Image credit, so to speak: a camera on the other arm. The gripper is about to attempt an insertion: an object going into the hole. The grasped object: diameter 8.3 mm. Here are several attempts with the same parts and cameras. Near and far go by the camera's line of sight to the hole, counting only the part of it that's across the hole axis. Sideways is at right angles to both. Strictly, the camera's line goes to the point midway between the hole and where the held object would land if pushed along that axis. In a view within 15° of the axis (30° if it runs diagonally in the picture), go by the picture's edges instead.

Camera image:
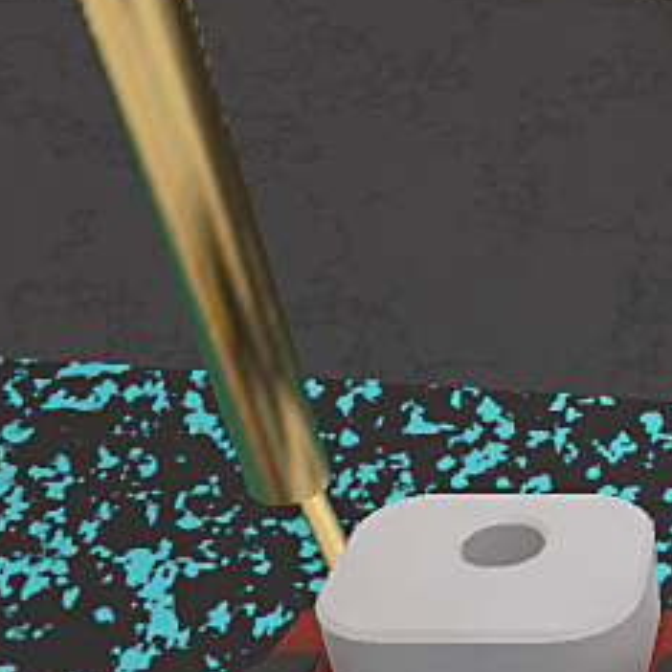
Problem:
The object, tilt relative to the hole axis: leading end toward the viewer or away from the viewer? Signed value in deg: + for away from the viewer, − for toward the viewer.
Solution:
4.2
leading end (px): (291, 482)

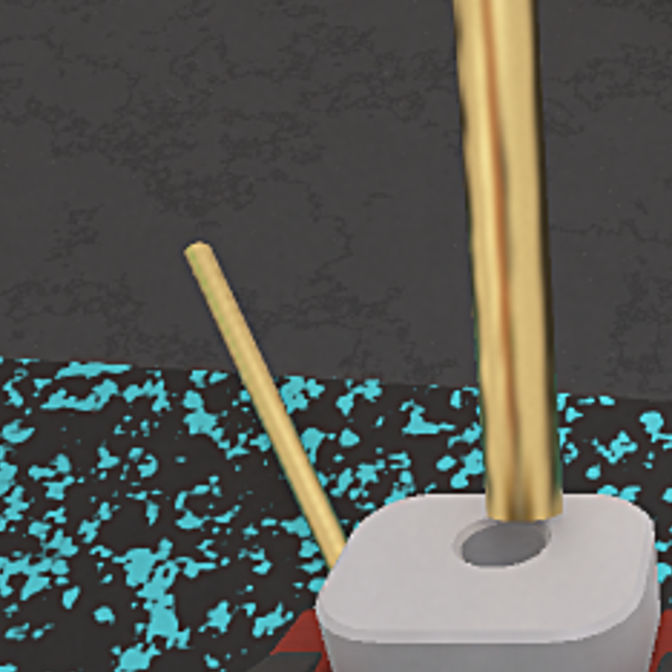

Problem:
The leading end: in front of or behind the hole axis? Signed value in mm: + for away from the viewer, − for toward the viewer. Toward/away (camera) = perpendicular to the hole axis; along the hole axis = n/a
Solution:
2.8

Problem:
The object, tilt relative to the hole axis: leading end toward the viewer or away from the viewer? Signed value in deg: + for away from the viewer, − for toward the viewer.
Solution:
-17.5
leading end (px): (524, 512)

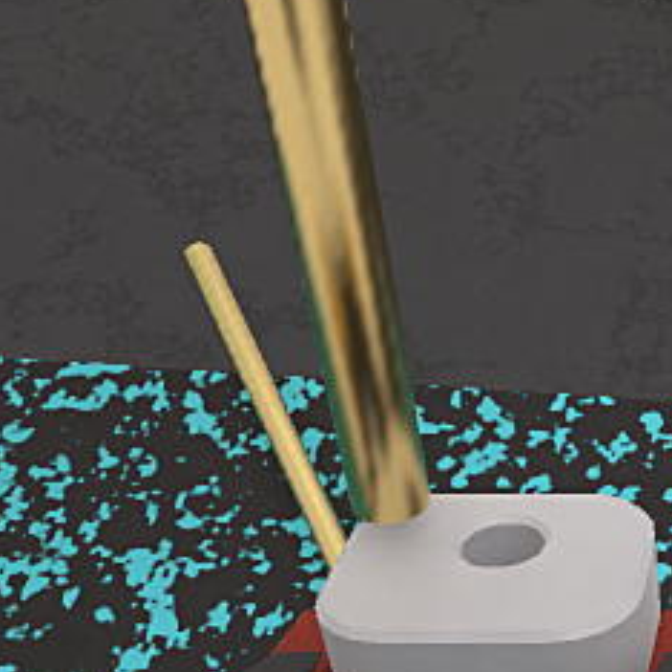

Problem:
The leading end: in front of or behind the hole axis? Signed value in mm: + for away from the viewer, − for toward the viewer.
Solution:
6.6

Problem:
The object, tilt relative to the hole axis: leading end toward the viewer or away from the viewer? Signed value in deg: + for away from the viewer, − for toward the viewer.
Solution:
1.0
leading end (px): (391, 503)

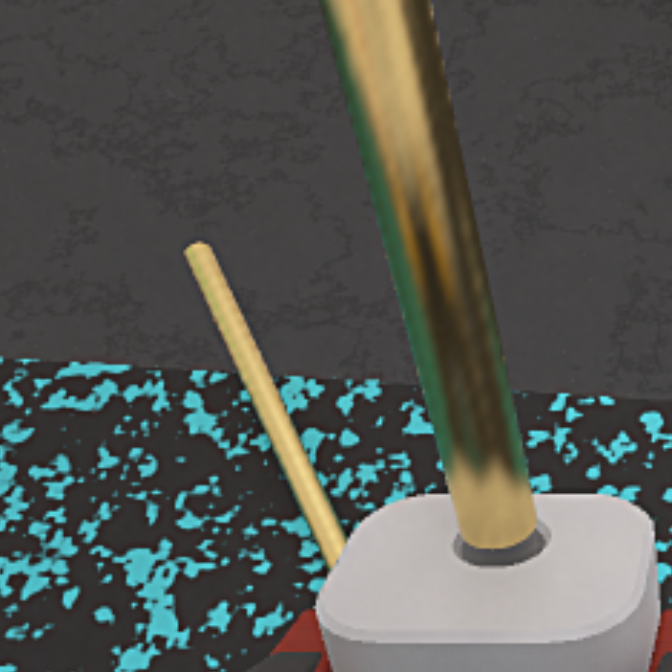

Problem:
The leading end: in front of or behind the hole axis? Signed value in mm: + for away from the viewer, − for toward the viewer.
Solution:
-0.1

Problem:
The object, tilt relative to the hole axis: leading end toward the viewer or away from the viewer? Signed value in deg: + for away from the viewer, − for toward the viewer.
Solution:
7.4
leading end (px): (498, 523)

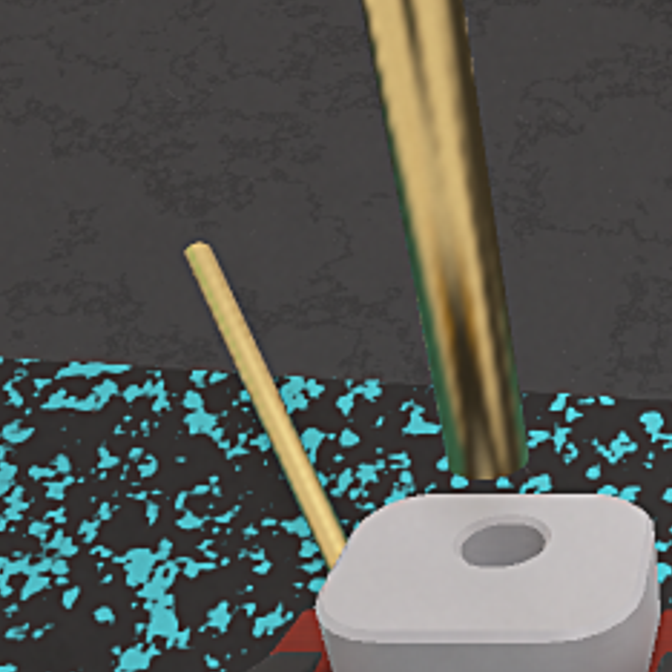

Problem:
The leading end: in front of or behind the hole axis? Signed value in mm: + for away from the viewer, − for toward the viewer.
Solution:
0.0

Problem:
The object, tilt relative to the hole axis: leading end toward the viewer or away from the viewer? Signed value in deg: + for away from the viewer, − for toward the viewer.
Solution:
0.0
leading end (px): (488, 459)

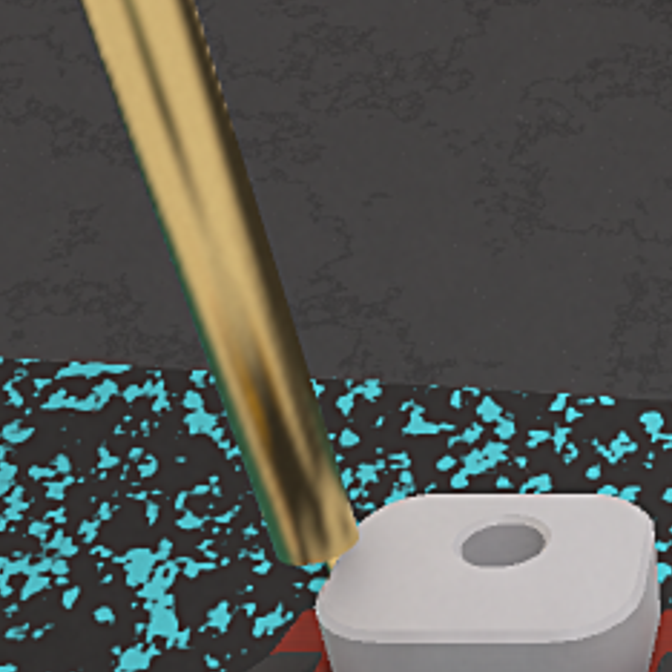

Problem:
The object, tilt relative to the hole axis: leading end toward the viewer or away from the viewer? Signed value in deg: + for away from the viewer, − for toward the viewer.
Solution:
-3.2
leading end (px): (318, 543)

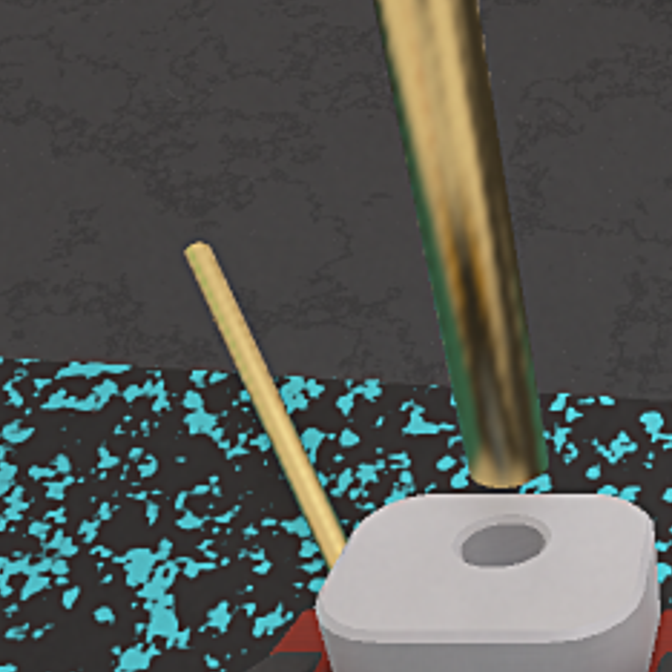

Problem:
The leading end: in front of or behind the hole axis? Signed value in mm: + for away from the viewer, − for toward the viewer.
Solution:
0.3

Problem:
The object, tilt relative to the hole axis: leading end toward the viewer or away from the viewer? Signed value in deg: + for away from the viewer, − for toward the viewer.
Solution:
3.7
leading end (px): (508, 465)

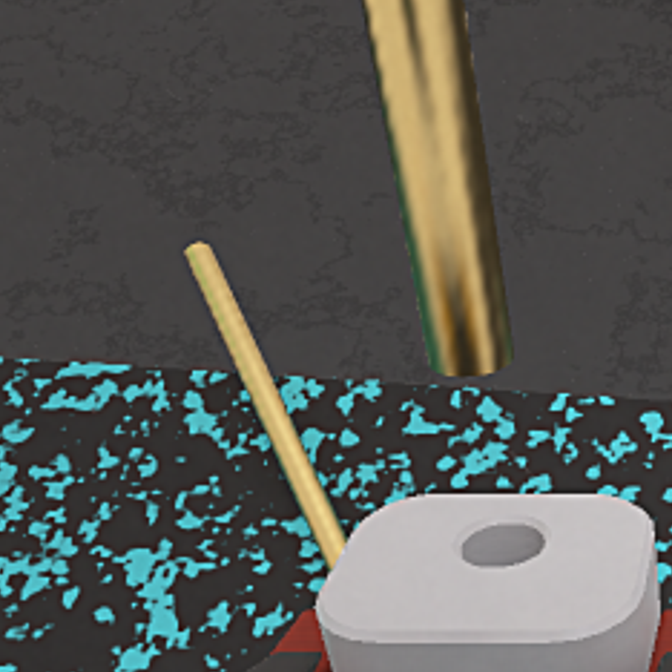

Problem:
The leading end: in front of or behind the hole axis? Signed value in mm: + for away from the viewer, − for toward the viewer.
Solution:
-0.1

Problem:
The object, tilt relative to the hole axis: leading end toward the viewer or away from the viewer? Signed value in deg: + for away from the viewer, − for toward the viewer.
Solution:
0.1
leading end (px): (471, 358)
